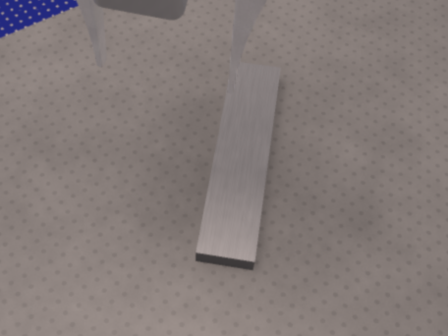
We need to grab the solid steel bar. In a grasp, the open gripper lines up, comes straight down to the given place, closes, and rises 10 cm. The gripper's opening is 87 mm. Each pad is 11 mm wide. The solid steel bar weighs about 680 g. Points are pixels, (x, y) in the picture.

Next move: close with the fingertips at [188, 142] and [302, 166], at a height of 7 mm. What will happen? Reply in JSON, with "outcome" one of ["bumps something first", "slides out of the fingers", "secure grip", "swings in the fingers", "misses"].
{"outcome": "secure grip"}
